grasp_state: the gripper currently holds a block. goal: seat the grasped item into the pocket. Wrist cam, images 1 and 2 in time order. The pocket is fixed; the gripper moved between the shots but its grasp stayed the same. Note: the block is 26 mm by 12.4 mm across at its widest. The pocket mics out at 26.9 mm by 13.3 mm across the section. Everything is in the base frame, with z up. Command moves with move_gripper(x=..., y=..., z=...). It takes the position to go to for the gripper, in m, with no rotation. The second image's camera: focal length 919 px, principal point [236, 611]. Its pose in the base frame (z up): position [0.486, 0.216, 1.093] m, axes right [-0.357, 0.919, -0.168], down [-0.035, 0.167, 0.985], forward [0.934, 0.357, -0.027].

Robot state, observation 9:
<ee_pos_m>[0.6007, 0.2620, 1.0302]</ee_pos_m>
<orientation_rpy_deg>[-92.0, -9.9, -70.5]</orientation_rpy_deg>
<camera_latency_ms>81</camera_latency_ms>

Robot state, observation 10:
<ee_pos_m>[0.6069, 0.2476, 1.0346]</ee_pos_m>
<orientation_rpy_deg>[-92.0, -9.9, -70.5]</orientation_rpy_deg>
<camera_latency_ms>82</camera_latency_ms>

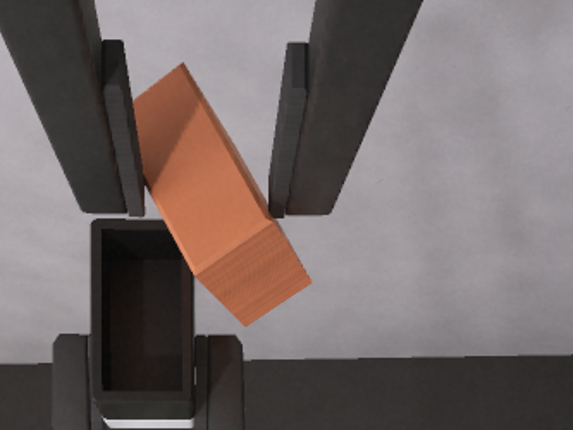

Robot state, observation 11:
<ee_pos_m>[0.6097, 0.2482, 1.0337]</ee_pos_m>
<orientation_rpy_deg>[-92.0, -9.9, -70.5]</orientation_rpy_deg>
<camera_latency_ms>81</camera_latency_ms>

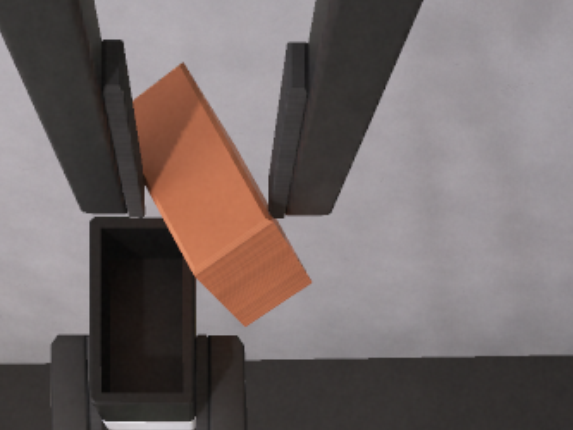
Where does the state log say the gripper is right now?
[0.6097, 0.2482, 1.0337]

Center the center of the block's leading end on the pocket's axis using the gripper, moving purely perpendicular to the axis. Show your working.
Now at [0.6097, 0.2482, 1.0337]
Move by [0.0051, -0.0133, 0.0131]
x: 0.6097 + 0.0051 = 0.6148
y: 0.2482 - 0.0133 = 0.2349
z: 1.0337 + 0.0131 = 1.0468
Answer: move_gripper(x=0.6148, y=0.2349, z=1.0468)

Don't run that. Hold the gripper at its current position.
move_gripper(x=0.6097, y=0.2482, z=1.0337)
